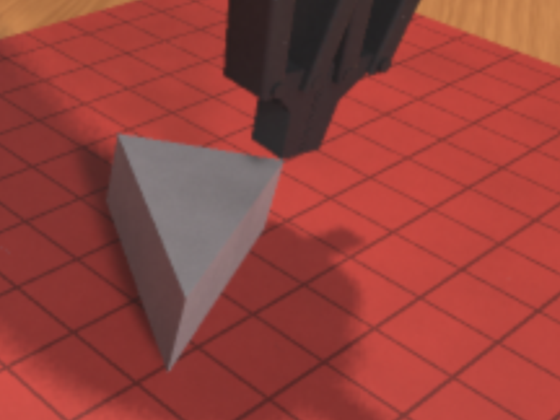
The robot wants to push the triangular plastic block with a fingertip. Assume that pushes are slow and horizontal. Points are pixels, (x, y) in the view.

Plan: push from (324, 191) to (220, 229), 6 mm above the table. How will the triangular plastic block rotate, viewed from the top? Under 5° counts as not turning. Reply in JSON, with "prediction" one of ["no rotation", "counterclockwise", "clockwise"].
{"prediction": "no rotation"}

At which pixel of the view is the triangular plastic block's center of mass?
(187, 225)

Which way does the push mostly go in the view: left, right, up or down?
left
